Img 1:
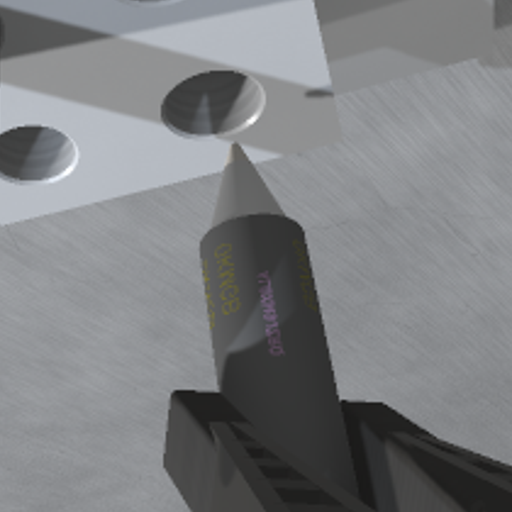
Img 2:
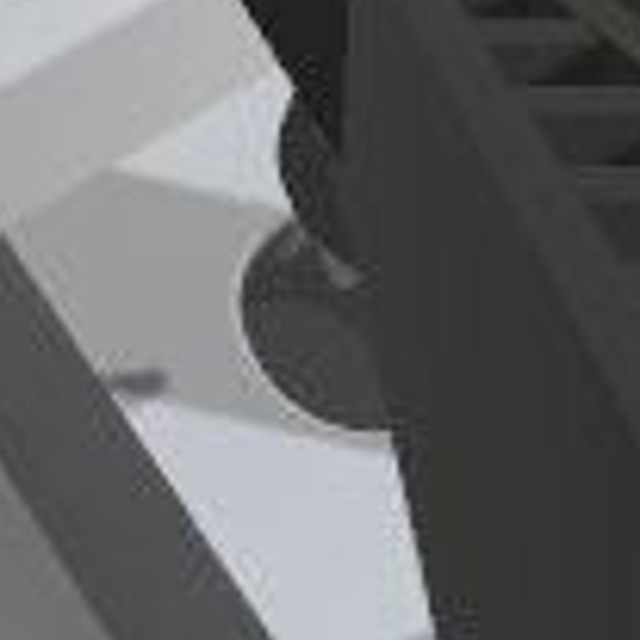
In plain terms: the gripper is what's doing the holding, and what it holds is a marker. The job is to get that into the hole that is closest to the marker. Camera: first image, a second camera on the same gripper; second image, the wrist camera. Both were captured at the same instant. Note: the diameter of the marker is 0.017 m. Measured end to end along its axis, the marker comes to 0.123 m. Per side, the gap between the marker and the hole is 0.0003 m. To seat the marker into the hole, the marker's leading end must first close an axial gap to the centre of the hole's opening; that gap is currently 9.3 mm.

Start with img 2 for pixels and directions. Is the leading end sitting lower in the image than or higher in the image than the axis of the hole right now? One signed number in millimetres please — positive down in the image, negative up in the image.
0.2

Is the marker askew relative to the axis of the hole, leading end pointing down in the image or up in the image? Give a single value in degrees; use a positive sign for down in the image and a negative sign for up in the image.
1

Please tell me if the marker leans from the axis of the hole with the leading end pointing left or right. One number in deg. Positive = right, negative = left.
1
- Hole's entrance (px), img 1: (212, 106)
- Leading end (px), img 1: (234, 145)
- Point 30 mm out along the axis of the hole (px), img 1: (231, 239)
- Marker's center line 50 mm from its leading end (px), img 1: (278, 403)
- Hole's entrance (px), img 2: (351, 315)
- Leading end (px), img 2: (341, 277)
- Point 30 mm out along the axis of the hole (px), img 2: (448, 173)
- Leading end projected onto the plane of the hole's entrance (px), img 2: (315, 317)
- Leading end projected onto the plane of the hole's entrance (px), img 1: (228, 107)
